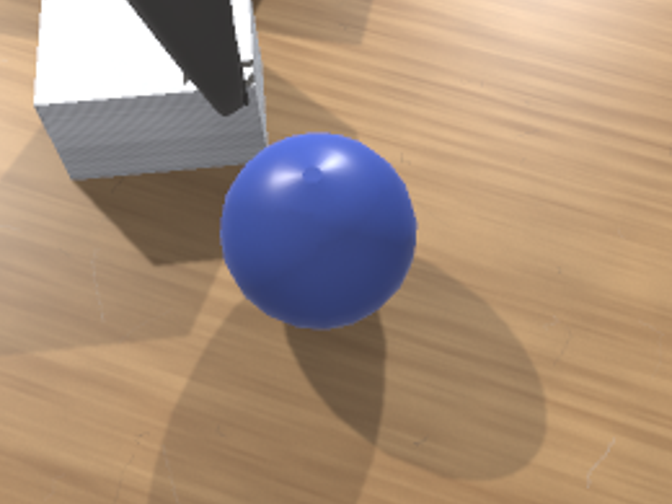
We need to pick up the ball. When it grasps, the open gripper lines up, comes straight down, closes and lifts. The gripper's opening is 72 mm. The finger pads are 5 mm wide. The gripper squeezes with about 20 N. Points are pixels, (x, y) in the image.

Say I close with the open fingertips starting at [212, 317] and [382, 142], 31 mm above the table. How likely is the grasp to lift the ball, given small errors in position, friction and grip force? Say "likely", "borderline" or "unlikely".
likely
